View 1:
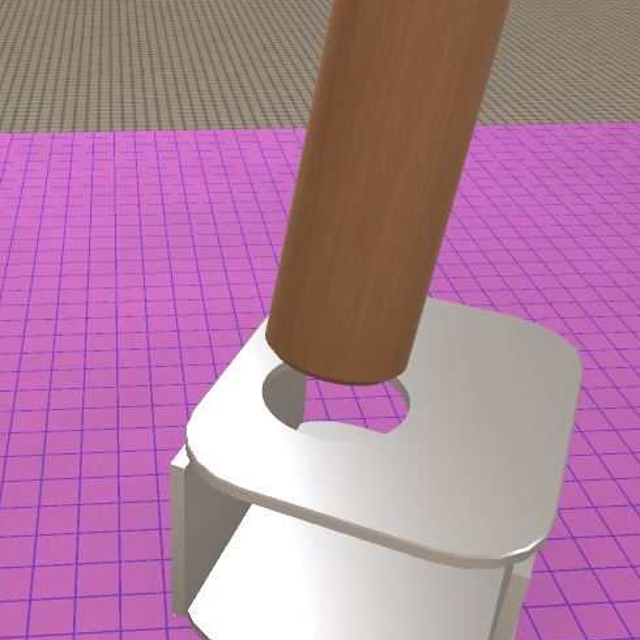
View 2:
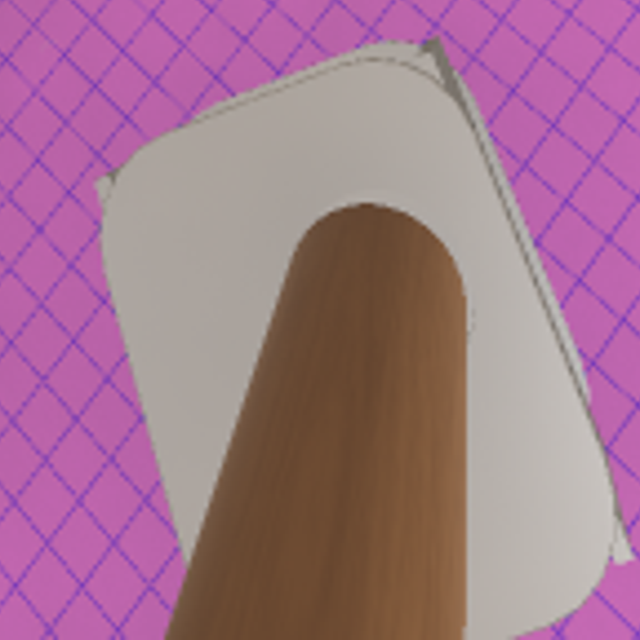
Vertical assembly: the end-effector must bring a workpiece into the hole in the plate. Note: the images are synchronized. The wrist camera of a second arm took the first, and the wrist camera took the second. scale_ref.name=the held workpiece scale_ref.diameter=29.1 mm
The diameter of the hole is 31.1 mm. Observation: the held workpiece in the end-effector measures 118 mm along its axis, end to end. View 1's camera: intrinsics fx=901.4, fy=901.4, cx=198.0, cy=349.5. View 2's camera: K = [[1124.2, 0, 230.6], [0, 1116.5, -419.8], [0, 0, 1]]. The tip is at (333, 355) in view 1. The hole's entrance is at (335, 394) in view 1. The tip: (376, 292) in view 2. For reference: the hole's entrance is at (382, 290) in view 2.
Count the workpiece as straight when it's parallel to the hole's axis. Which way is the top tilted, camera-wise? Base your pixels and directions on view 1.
Away from the camera.
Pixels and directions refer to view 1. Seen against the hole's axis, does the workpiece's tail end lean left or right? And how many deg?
Right, 6°
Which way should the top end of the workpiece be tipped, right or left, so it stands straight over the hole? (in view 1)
It should be tipped left.
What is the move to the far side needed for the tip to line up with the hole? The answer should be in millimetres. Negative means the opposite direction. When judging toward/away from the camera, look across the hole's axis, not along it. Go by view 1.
2.0
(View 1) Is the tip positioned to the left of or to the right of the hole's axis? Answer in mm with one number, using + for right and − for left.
-1.2
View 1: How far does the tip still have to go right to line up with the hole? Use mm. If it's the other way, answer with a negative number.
1.2
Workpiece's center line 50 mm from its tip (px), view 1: (393, 108)
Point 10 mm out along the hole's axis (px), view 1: (340, 355)
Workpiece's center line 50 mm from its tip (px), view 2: (342, 495)
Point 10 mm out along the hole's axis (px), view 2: (377, 307)
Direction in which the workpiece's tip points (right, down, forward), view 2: [0.21, 0.13, 0.97]
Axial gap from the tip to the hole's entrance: 11.0 mm
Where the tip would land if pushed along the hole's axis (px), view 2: (381, 275)
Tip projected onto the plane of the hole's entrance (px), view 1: (328, 399)
